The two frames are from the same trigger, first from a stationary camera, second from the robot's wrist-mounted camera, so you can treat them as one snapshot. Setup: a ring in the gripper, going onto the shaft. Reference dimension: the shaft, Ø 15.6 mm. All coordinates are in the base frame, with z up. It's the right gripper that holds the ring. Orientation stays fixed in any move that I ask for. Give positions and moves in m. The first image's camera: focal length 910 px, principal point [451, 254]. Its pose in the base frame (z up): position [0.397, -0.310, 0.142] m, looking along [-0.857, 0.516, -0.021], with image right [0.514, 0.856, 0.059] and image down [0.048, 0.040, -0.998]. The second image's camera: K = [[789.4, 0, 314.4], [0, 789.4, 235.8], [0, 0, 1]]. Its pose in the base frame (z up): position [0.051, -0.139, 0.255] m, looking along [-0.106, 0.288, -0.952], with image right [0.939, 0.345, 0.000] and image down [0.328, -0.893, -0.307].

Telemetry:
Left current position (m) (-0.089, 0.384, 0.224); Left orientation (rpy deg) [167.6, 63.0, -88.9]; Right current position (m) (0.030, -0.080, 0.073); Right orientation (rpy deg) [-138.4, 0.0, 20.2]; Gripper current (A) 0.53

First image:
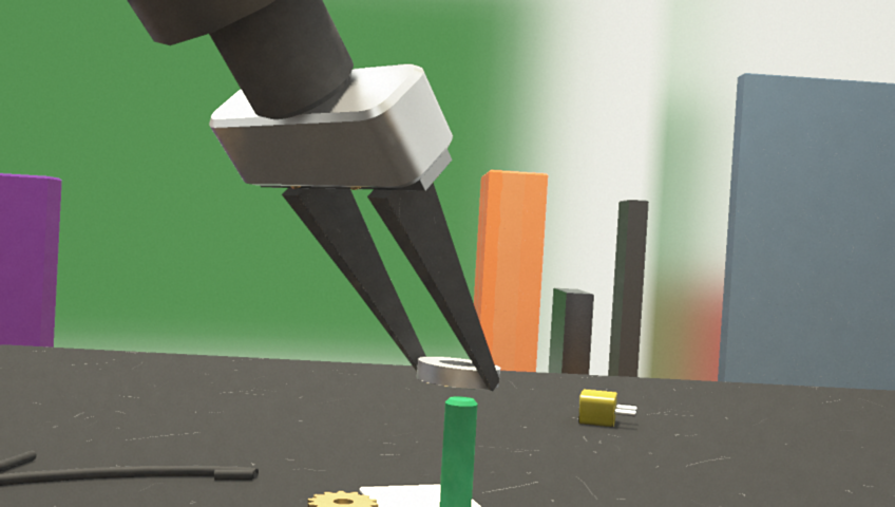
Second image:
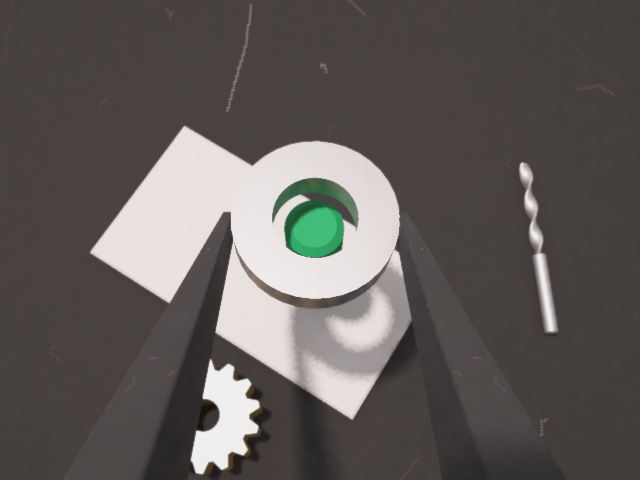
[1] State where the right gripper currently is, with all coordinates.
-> (0.030, -0.080, 0.073)
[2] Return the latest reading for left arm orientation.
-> [167.6, 63.0, -88.9]
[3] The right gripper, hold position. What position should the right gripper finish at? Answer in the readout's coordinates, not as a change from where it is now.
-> (0.030, -0.080, 0.073)
